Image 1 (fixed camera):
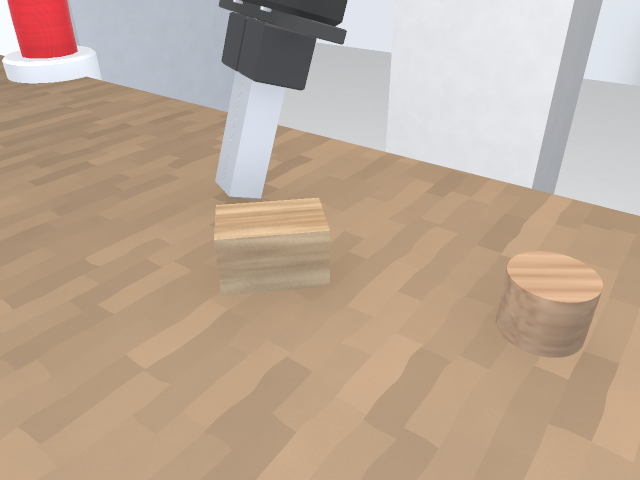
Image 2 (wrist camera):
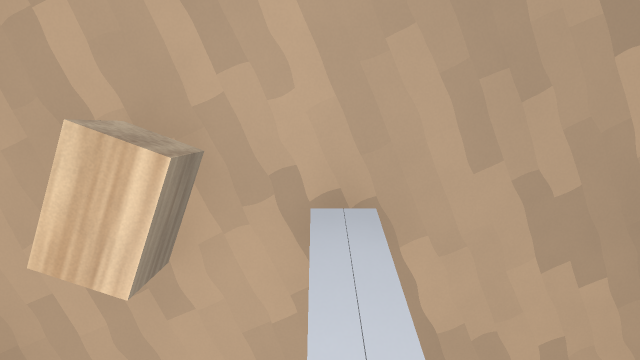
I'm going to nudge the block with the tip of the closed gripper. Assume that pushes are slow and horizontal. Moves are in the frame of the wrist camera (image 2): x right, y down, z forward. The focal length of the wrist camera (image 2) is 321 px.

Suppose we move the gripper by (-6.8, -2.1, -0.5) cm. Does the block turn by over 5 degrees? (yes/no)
yes

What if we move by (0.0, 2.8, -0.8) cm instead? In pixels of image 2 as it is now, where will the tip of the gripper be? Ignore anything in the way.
(343, 318)
